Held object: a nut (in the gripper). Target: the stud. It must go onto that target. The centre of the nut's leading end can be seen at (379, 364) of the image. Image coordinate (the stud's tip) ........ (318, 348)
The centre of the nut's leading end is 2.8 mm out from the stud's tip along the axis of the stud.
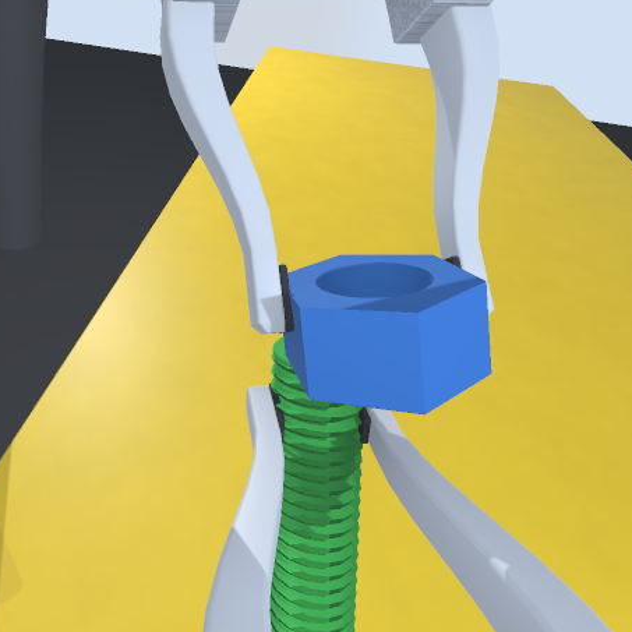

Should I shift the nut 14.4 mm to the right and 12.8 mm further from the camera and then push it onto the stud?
Not yet. That move goes the wrong way. Tilt the nut's tail end 7° to the right and 3° further from the camera, pivoting on its leading end. Move the nut 14.4 mm to the left and 12.8 mm further from the camera. Then push it straight on.
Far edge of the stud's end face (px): (320, 333)
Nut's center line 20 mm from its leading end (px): (372, 280)
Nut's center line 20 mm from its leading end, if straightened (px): (384, 279)
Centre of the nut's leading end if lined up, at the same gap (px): (318, 337)
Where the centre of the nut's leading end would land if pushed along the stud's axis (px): (379, 376)
